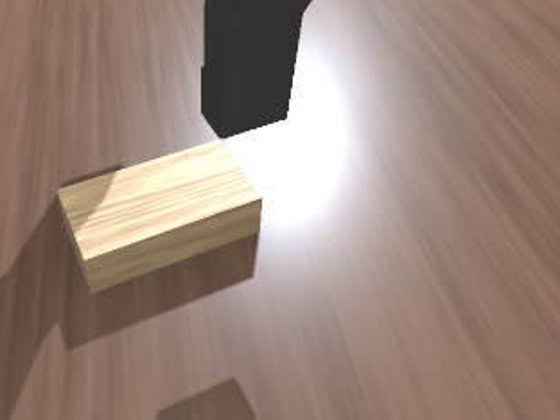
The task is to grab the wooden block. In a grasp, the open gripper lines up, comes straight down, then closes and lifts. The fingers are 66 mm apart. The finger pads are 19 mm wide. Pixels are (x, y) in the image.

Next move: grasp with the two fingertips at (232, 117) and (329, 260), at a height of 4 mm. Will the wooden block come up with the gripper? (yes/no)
no
